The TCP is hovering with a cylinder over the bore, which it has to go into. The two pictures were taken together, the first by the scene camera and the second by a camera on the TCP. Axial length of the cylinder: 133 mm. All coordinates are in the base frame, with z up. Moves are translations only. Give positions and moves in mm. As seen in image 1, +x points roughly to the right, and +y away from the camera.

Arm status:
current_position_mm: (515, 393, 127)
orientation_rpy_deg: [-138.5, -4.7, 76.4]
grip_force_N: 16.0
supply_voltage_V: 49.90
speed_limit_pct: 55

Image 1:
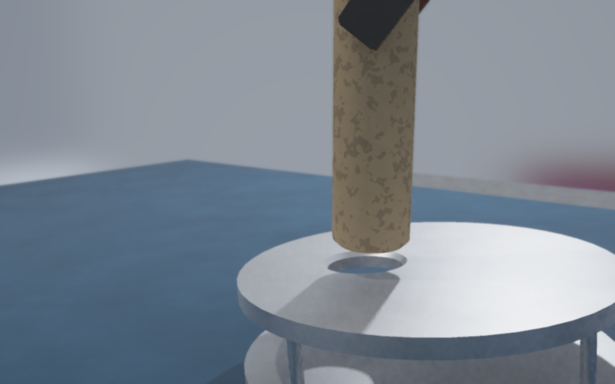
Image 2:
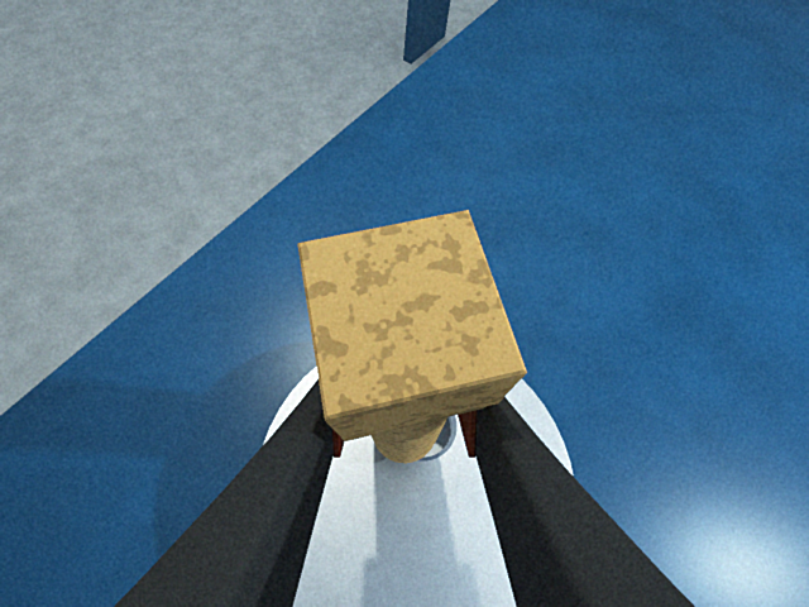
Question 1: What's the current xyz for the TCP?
(515, 393, 127)
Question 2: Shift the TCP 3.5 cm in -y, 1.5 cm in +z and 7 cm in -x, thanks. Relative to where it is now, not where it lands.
(-70, -35, 15)
